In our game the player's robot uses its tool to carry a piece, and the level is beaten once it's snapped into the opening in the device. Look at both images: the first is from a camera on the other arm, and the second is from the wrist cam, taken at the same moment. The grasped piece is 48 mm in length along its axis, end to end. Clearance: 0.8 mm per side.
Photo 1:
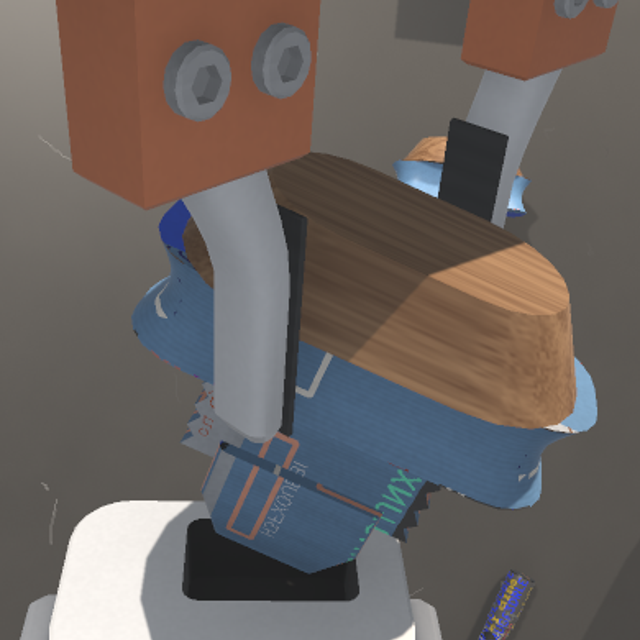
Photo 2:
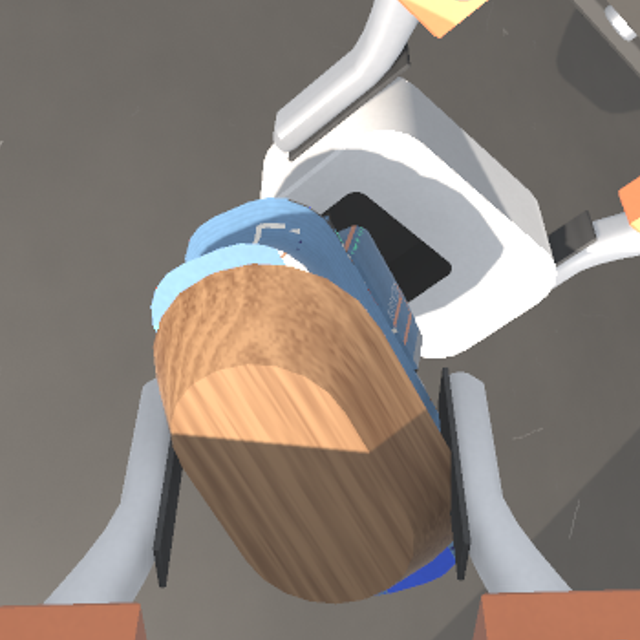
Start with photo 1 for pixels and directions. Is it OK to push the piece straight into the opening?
Not yet. Swing the piece's tail end 17 degrees to the left, pivoting on its tip. Turn it 15 degrees anticlockwise, as seen from its tail end. Move the piece 2.6 mm toward the viewer. Then slide it straight in.

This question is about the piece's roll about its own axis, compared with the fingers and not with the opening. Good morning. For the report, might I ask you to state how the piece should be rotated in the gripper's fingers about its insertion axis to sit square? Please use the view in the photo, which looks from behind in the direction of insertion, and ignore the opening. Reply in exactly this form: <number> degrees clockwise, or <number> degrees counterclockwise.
29 degrees clockwise

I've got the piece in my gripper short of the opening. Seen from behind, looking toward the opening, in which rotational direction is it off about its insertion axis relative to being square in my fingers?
Counter-clockwise

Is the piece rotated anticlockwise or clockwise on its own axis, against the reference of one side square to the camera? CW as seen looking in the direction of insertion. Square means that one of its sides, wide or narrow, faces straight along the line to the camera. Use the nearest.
Anticlockwise

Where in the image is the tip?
(270, 532)

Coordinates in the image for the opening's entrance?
(270, 558)

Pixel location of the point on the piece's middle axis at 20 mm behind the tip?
(325, 423)

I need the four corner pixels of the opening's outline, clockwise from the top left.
(188, 518), (351, 520), (361, 601), (180, 600)

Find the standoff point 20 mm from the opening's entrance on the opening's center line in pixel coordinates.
(277, 443)

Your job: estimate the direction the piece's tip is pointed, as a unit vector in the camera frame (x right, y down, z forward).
[-0.35, 0.74, 0.58]

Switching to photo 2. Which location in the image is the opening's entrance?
(373, 255)

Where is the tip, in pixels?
(362, 274)

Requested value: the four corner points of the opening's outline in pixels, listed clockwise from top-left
(286, 241), (356, 187), (457, 268), (388, 316)

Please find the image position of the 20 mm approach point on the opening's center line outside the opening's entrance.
(378, 352)

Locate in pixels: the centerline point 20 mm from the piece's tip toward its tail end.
(338, 348)

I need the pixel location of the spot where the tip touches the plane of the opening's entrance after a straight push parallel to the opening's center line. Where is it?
(361, 264)

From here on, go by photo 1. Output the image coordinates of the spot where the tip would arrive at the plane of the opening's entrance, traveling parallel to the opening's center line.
(270, 544)
